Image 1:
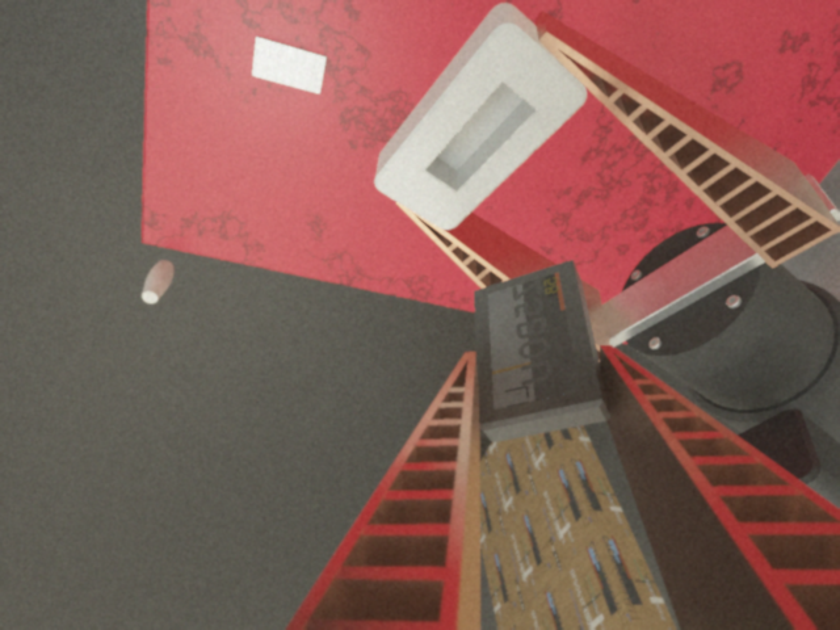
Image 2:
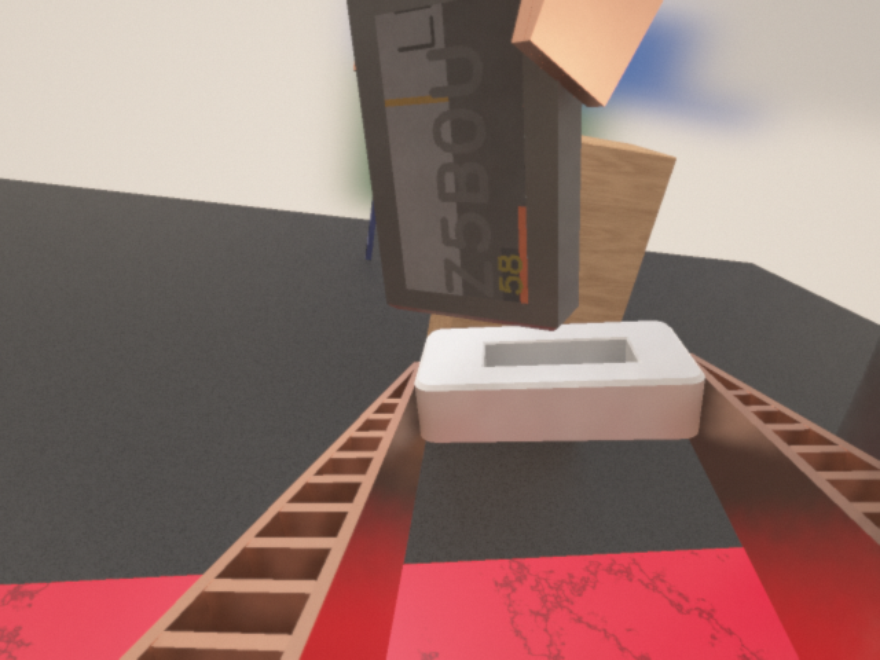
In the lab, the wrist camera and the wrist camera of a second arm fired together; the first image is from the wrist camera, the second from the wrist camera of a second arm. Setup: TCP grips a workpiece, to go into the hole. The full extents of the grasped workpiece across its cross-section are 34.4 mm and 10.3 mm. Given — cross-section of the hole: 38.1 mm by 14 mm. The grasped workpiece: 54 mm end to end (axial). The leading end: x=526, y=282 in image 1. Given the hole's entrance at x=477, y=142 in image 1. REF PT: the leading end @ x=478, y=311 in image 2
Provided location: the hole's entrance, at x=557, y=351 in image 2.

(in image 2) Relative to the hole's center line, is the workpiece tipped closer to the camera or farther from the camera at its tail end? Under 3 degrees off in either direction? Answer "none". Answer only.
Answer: none
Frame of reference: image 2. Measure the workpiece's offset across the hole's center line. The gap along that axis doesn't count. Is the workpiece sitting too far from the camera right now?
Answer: No
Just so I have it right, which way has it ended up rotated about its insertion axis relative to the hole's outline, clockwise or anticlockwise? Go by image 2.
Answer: Clockwise
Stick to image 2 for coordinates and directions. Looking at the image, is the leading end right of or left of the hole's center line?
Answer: left
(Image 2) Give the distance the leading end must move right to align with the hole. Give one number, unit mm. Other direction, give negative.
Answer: +16.6
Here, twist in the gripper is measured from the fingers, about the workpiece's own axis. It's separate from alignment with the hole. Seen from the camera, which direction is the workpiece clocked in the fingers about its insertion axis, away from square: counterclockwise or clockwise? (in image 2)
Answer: counterclockwise
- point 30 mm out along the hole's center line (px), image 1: x=480, y=199
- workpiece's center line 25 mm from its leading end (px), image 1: x=533, y=340
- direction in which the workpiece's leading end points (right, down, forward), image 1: [0.05, -0.76, 0.65]
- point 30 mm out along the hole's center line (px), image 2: x=557, y=239
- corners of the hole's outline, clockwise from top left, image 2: x=484, y=342, x=626, y=337, x=638, y=361, x=483, y=366
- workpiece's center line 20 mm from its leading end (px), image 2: x=471, y=203
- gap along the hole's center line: 26.8 mm
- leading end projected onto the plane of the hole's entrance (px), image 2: x=486, y=432
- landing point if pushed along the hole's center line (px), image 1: x=520, y=231
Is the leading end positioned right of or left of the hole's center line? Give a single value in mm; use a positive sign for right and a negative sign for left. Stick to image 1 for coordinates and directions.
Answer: +11.7
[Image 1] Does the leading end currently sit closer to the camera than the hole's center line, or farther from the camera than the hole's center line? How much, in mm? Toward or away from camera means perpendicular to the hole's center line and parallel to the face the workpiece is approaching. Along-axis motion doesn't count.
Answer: 38.9 mm farther
